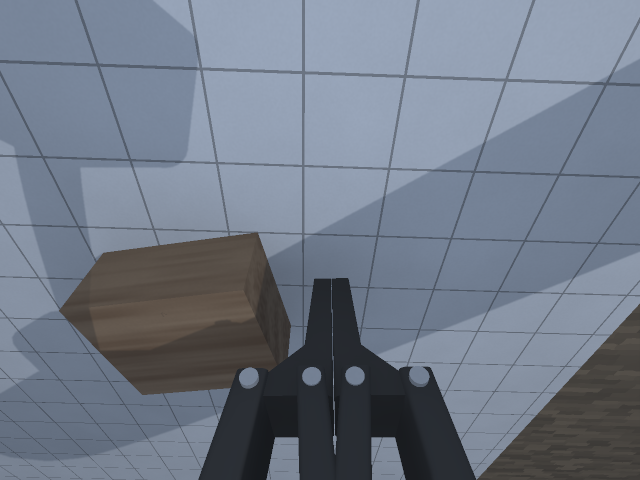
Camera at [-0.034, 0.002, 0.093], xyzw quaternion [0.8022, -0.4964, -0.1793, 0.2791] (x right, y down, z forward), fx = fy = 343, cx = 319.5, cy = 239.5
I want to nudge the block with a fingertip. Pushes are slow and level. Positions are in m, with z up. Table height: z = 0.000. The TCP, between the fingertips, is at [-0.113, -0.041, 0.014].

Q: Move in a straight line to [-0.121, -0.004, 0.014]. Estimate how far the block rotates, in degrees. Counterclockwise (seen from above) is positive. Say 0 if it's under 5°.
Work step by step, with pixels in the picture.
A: The push goes from [331, 302] to [218, 281].
In the picture, it goes mostly left.
The center of mass is at [196, 319].
The push's line passes above the center of mass.
Pushing left, above the center of mass, turns it counterclockwise.
Answer: 17

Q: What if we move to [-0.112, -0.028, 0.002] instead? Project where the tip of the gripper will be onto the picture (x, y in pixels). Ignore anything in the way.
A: [298, 264]

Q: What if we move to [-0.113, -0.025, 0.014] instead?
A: [287, 287]
